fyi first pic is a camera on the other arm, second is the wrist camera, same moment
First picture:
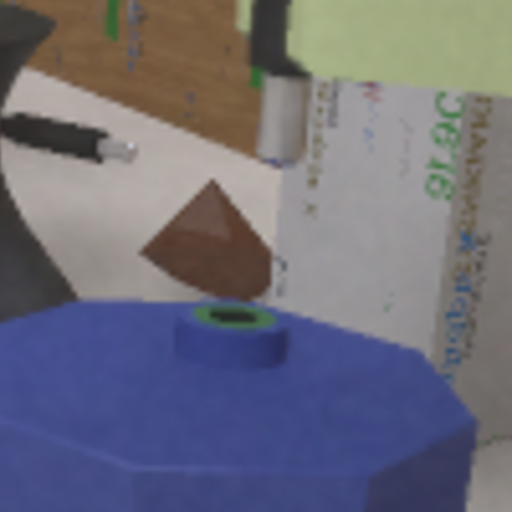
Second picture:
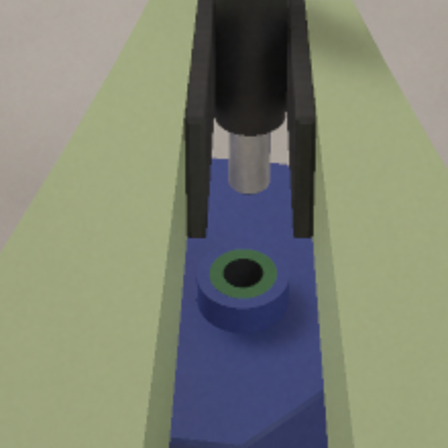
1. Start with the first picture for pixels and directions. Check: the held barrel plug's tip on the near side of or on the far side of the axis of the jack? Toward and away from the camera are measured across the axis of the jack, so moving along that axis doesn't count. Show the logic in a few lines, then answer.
The first picture: tip at x=280, y=162, jack at x=233, y=316
The second picture: tip at x=248, y=185, jack at x=243, y=273
Let g be the gap along the axis, d the offset away from the first picture's camera, and s the offset to the right in the first picture
s ≈ 3.6 mm
In the first picture it looks 17.9 mm out along the axis: 0.96 g + 0.29 d = 17.9
In the second picture it looks 0.7 mm across the axis (right is positive): 0.94 d - 0.33 s = 0.7
Solving: g = 18.0 mm, d = 2.0 mm
=> far side
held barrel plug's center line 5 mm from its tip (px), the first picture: x=284, y=119
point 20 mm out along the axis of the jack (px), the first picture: x=249, y=146
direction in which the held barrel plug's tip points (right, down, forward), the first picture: [-0.08, 0.91, 0.41]
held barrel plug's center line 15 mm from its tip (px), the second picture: x=250, y=87
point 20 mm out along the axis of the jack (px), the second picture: x=243, y=154
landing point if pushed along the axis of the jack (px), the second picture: x=248, y=294
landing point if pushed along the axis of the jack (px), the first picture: x=265, y=314
